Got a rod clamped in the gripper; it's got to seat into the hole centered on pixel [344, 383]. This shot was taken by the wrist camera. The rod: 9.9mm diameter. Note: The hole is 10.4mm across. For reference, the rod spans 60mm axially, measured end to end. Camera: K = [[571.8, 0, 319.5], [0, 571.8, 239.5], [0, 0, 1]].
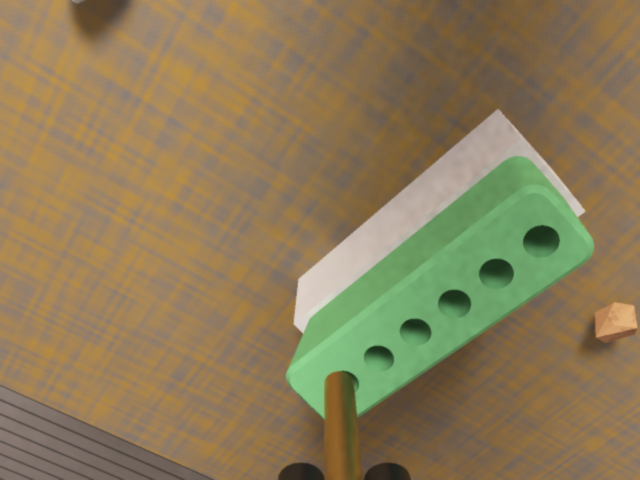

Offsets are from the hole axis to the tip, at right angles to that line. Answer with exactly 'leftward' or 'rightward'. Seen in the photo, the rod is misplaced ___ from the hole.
leftward
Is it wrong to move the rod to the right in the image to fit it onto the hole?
No
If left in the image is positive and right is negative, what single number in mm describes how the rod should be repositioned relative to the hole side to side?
-1.9 mm
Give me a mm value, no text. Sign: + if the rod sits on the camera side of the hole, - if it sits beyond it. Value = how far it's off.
8.6
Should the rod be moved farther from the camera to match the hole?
Yes
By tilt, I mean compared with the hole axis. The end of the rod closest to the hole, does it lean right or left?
It leans left.
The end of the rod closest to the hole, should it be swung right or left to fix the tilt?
It should be swung right.
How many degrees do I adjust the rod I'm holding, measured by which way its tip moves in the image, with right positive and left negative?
10.8°
